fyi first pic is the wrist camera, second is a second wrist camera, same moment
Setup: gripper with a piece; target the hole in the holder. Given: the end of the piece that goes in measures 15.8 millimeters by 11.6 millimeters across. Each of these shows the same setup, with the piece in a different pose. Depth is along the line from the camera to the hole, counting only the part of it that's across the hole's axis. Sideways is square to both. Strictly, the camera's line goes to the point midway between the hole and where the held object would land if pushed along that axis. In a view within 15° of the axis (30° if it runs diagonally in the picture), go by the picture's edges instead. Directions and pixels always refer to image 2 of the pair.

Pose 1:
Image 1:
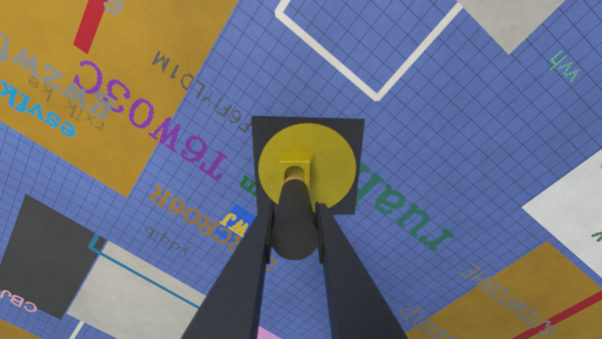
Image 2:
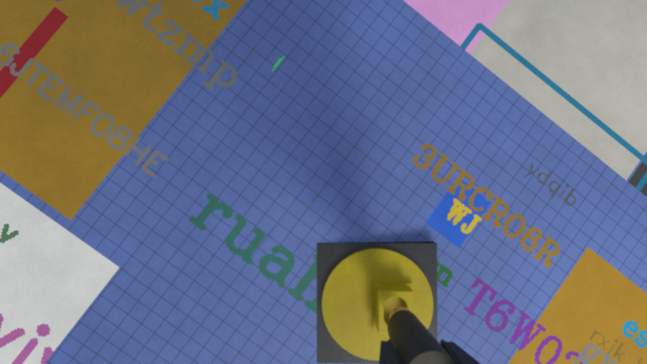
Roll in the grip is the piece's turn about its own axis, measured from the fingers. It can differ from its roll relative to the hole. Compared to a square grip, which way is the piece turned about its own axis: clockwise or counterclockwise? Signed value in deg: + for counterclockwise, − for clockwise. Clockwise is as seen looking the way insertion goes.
0
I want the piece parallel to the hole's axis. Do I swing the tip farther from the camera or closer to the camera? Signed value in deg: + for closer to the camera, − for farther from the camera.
0
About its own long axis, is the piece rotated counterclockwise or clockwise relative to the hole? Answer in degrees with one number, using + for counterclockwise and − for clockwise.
0
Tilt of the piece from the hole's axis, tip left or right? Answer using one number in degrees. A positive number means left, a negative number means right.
0
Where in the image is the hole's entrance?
(395, 312)

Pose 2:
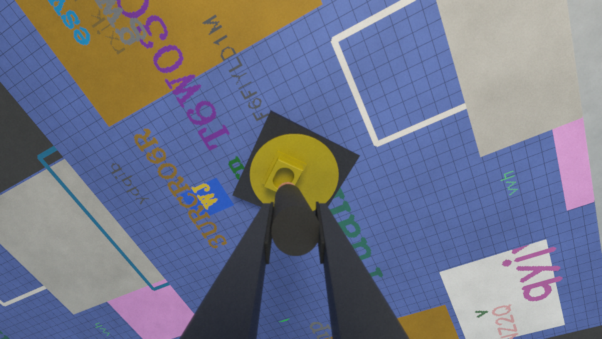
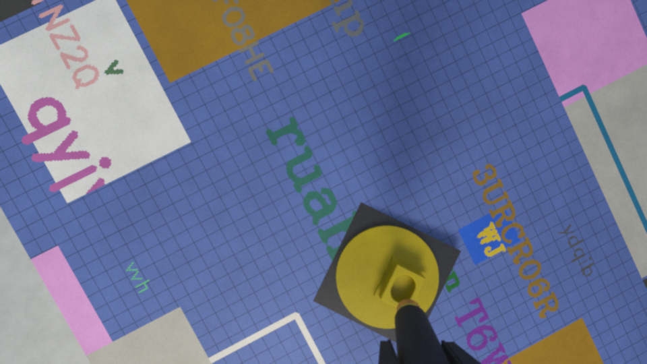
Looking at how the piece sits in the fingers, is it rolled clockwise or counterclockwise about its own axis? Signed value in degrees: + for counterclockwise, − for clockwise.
11
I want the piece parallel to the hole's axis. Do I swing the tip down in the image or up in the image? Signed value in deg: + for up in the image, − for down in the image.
-10
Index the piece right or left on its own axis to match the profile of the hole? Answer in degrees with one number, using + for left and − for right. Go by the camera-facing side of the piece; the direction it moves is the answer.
-37
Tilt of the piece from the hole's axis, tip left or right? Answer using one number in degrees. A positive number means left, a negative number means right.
-6
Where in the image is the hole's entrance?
(403, 288)
